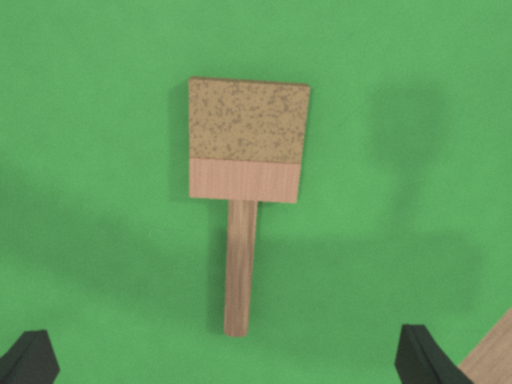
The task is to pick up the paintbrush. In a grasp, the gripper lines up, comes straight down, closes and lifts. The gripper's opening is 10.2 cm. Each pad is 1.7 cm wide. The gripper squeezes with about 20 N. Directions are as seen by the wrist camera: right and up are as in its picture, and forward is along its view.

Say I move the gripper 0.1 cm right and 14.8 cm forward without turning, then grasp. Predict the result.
It's held firmly, and lifts cleanly.
